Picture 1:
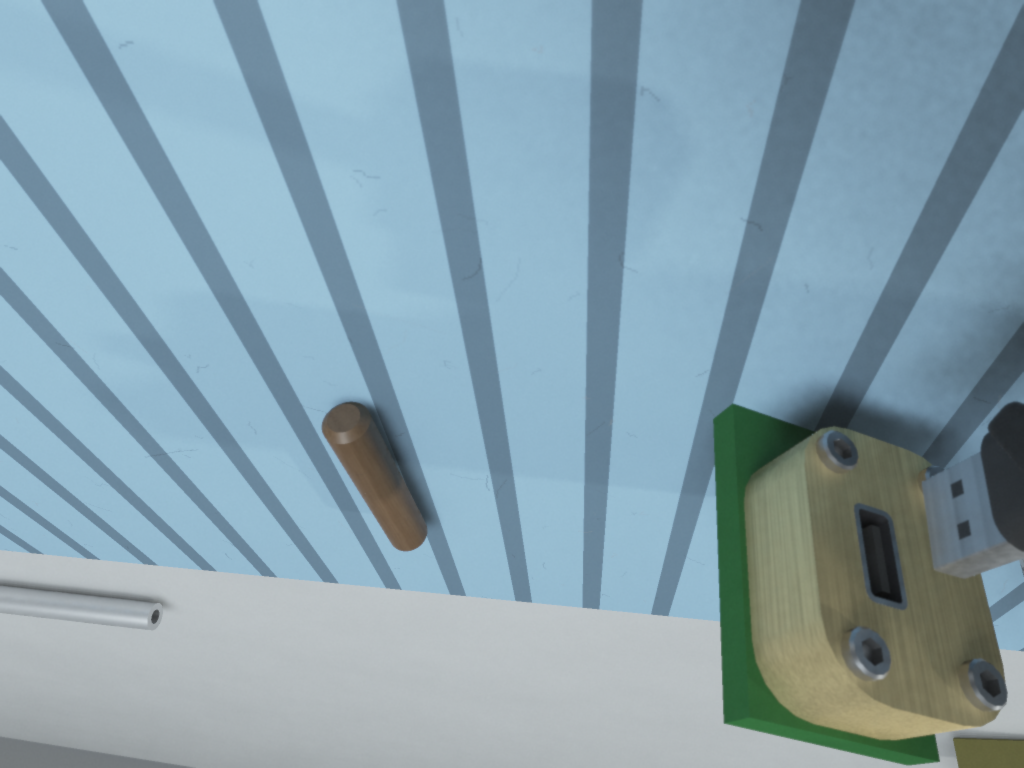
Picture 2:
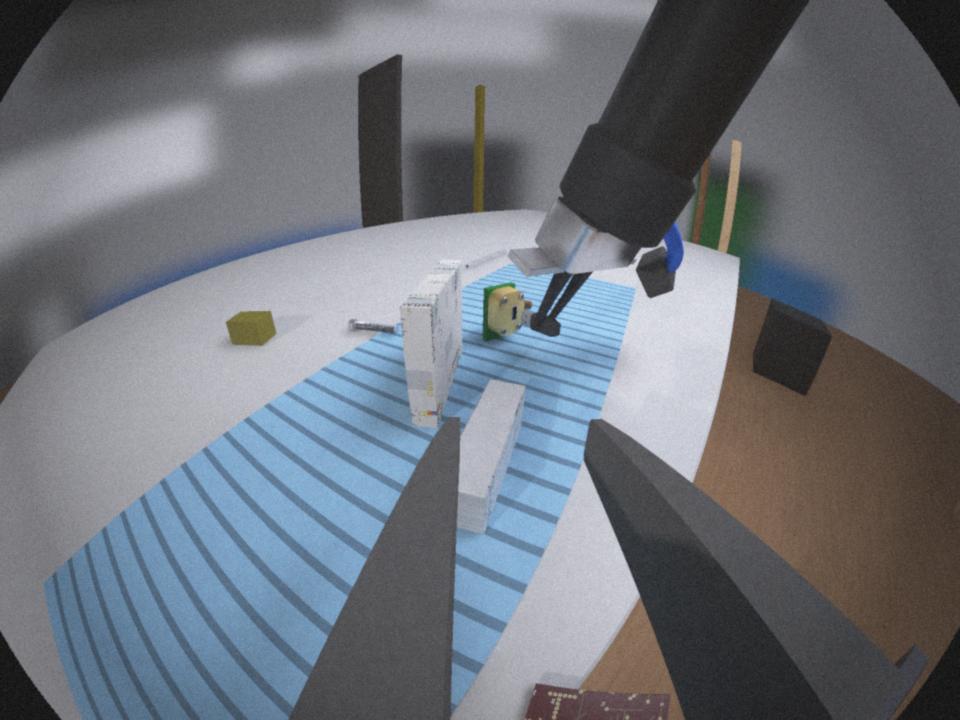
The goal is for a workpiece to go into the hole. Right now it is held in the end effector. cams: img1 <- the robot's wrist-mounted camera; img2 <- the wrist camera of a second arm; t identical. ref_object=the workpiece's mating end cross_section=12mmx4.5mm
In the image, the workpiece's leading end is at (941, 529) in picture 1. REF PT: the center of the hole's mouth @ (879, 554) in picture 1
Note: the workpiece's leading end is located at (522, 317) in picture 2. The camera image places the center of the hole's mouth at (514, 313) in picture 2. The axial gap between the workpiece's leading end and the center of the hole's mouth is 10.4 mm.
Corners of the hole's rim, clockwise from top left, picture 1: (857, 507), (887, 517), (902, 604), (871, 595)
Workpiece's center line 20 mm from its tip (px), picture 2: (541, 323)
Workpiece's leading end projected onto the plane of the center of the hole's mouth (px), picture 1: (879, 555)

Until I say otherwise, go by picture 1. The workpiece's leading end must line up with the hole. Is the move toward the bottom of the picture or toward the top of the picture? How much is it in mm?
0.0 mm
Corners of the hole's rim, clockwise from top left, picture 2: (512, 307), (517, 305), (516, 319), (511, 320)

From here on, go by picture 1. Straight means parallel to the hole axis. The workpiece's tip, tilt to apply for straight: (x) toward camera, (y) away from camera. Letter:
x

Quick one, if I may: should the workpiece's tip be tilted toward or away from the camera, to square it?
Toward
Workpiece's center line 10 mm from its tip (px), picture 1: (1006, 501)
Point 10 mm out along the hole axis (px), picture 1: (938, 530)
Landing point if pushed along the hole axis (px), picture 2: (514, 313)
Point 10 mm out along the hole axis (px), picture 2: (522, 316)
